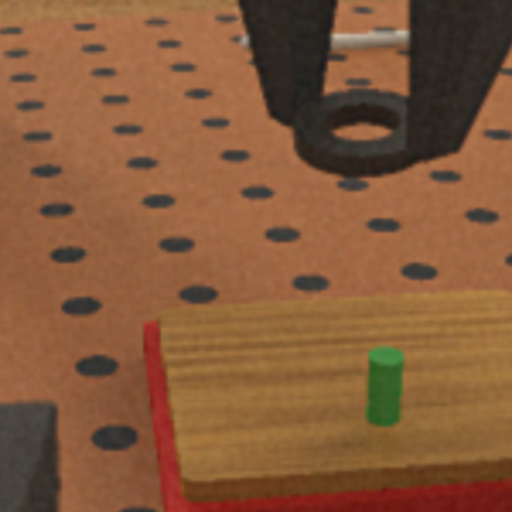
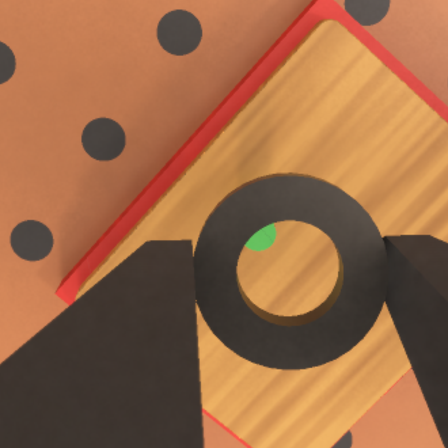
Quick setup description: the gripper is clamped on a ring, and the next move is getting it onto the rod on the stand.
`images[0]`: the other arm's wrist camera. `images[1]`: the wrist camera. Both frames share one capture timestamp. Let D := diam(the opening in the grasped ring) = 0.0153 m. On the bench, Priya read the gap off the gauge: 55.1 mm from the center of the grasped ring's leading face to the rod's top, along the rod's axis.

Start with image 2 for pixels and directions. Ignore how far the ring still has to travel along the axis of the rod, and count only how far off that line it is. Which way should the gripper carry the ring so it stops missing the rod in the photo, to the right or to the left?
It should carry it to the left.
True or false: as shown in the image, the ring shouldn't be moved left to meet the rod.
False
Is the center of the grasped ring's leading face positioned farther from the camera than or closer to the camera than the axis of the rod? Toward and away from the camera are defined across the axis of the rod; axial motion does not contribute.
Closer
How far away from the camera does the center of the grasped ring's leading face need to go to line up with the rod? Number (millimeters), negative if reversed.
+12.2
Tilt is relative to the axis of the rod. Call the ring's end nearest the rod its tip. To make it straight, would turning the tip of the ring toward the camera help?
Yes
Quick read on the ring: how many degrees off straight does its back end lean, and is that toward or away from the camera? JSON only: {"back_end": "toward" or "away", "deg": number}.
{"back_end": "toward", "deg": 8}
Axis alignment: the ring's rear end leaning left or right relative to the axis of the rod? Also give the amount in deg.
0°
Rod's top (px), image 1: x=386, y=355
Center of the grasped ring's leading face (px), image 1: x=362, y=143
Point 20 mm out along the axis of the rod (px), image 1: x=391, y=276
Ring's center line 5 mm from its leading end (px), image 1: x=362, y=121
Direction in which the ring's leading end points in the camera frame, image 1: [0.05, 0.84, 0.55]
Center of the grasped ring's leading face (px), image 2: x=287, y=265
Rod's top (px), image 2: x=258, y=234
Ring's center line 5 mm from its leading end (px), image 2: x=289, y=273
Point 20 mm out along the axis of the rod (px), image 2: x=265, y=264
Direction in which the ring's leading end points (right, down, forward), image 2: [0.03, -0.06, 1.00]
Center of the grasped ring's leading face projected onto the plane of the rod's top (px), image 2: x=260, y=179
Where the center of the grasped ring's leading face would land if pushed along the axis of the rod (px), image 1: x=351, y=377
